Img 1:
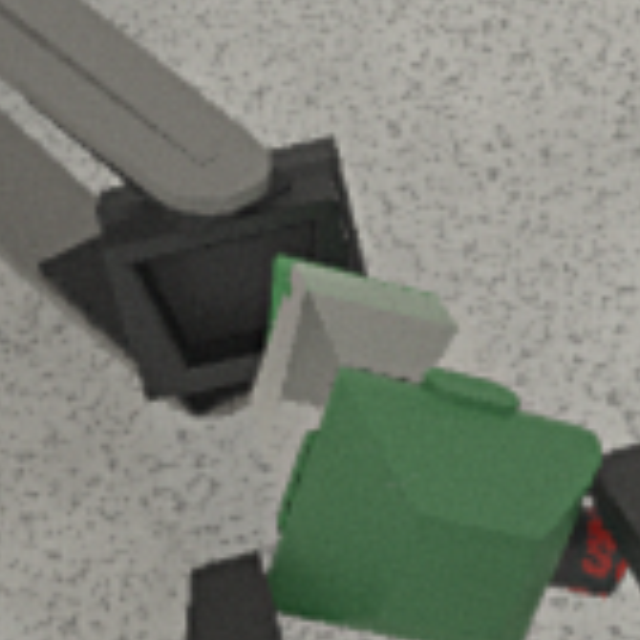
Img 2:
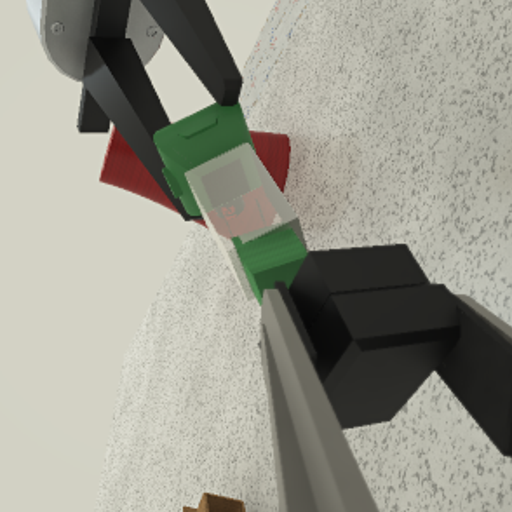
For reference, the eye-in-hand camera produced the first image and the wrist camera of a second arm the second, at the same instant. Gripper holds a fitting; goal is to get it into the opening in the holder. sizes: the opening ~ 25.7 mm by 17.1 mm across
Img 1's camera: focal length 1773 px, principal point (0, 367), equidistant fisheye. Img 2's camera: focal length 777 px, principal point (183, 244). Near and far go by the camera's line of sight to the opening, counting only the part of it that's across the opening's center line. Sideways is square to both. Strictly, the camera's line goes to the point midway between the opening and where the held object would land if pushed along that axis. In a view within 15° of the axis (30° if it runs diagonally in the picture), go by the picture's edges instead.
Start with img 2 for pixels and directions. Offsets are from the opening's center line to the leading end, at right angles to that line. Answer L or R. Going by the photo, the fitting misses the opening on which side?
L

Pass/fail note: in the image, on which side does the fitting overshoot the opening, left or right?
Left

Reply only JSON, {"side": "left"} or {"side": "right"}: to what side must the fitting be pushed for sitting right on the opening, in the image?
{"side": "right"}

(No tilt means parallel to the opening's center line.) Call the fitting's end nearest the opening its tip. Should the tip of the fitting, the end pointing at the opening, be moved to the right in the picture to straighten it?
No

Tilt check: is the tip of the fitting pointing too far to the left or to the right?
right

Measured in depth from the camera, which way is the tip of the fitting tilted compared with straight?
Toward the camera

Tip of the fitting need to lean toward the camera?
No

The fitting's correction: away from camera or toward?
Toward the camera.

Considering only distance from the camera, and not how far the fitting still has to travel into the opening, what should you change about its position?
Move it closer to the camera

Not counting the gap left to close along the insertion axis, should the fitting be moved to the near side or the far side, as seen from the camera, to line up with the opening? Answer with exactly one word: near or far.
near
